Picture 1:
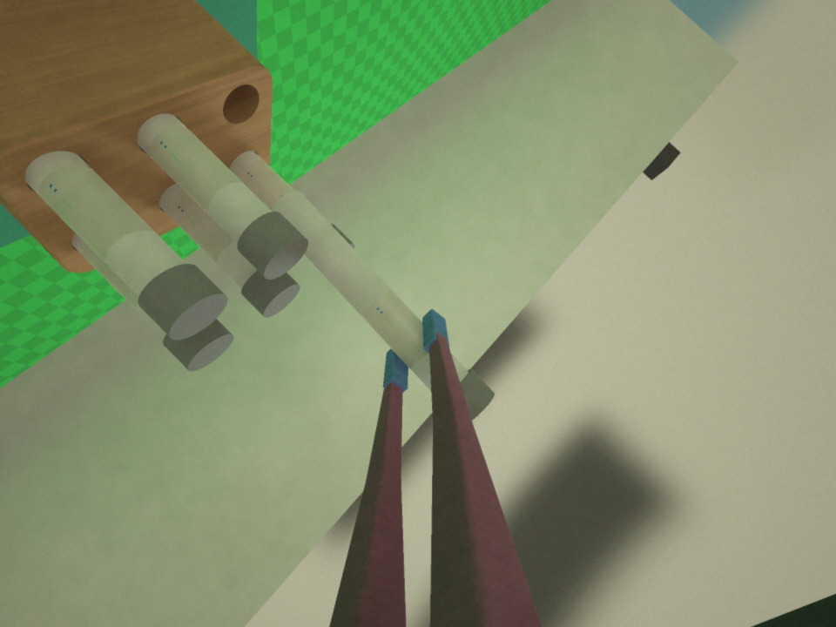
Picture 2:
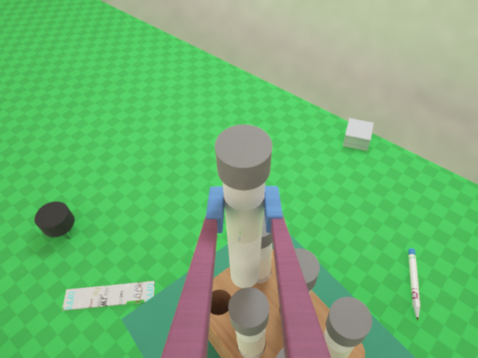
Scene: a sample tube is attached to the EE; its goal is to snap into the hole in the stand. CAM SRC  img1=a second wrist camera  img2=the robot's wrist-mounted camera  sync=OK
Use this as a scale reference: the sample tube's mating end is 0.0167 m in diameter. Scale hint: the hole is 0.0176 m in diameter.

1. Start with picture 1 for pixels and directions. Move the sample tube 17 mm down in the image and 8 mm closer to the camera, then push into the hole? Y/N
No. That move goes the wrong way. Swing the sample tube's rear end 2° up in the image, pivoting on its tip. Shift the sample tube 17 mm up in the image and 8 mm closer to the camera. Then guide it straight in.
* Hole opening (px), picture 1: (241, 104)
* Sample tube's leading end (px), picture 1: (284, 204)
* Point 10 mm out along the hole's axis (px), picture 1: (258, 121)
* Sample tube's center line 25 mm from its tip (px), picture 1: (324, 246)
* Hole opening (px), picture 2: (218, 302)
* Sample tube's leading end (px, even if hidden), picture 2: (244, 275)
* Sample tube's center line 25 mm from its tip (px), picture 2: (244, 257)
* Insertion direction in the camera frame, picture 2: [0.04, 0.63, 0.78]
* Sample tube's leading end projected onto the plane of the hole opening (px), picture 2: (246, 299)
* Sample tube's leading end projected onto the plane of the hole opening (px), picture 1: (223, 143)
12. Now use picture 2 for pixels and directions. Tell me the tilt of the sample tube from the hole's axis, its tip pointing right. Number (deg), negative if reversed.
-1
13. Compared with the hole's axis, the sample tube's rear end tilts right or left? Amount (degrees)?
1° right
